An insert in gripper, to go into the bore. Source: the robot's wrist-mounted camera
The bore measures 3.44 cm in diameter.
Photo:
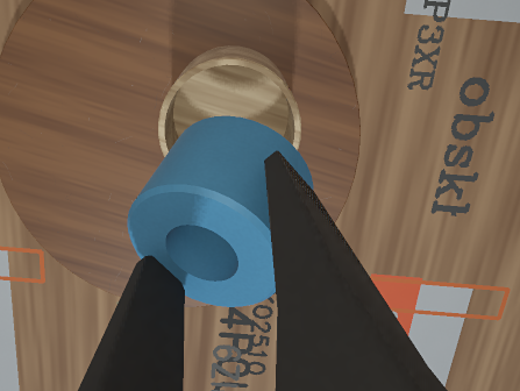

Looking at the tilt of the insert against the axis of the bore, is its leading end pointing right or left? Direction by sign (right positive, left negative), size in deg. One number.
19
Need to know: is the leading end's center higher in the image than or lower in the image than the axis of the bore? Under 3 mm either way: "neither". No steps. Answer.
Lower
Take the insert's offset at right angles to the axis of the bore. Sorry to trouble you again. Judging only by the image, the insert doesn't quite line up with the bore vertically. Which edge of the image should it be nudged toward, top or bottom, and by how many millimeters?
Top, 5.4 mm
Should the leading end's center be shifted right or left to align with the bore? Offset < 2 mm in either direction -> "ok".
Left
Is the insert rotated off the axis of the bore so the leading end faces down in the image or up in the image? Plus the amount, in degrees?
21 degrees up
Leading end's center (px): (240, 180)
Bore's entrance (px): (229, 132)
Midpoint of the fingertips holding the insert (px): (222, 226)
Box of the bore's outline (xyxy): [165, 65, 294, 193]
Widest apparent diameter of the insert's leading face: 149 px
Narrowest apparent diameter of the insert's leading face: 109 px
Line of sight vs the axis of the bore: 13 degrees
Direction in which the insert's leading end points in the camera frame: [0.35, -0.68, 0.65]
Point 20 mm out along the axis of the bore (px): (227, 152)
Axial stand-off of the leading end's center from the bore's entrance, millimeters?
Can't tell exactly when looking along the axis: roughly 13 to 29 mm. A look from the side would settle it.
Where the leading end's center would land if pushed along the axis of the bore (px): (240, 152)
